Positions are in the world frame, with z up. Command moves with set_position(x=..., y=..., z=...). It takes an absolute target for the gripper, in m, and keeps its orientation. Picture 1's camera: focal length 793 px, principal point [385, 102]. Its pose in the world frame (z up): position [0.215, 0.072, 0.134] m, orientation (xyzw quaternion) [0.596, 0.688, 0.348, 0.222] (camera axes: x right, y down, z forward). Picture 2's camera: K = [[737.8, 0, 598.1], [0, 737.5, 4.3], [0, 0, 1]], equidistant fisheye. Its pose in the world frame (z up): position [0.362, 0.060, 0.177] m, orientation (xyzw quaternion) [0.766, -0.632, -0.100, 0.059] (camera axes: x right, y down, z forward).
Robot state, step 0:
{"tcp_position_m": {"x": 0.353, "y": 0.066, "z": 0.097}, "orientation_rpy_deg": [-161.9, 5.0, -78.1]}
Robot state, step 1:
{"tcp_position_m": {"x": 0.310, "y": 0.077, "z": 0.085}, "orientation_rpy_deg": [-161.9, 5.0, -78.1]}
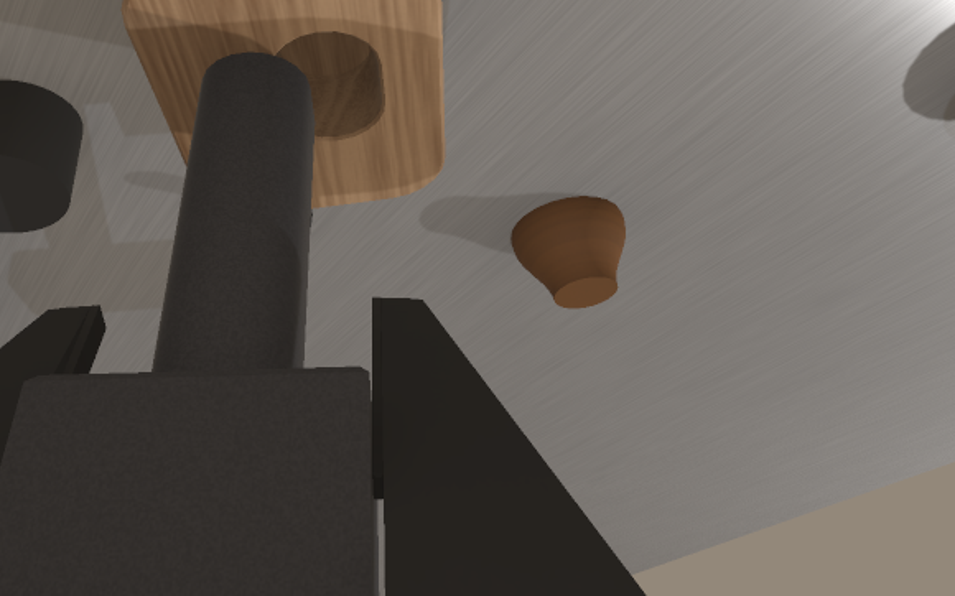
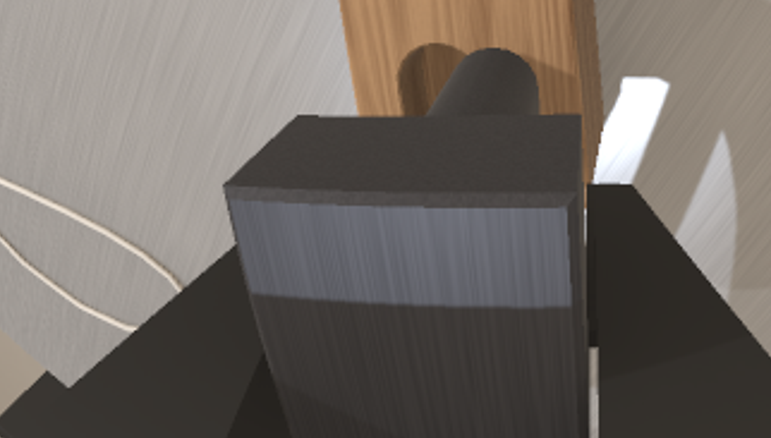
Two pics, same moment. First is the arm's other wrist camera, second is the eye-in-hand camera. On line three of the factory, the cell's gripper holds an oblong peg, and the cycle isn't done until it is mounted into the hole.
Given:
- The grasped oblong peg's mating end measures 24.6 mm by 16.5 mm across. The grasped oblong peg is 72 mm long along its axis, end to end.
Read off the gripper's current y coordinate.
0.077
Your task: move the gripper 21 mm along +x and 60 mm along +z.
set_position(x=0.331, y=0.077, z=0.145)
